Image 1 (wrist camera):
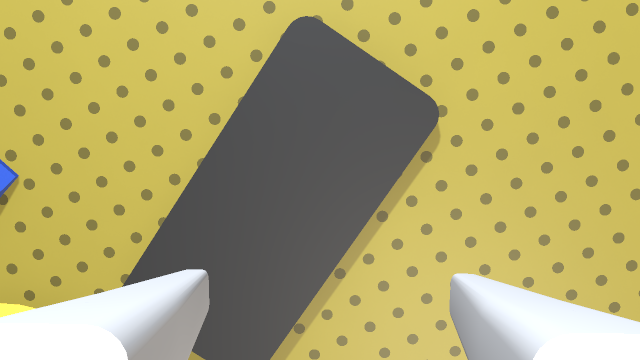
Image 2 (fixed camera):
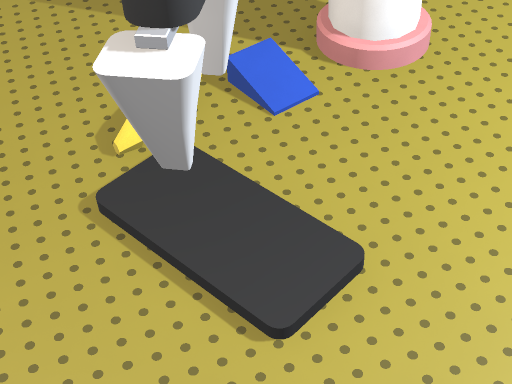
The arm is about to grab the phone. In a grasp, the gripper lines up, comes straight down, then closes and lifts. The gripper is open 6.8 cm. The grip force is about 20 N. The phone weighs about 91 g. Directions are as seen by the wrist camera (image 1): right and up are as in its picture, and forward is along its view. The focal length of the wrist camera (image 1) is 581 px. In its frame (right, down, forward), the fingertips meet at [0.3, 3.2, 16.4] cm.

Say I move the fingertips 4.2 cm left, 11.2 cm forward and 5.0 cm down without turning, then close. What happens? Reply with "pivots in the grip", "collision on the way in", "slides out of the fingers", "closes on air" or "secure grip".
slides out of the fingers

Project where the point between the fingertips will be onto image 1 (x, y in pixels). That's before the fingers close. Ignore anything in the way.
[237, 353]
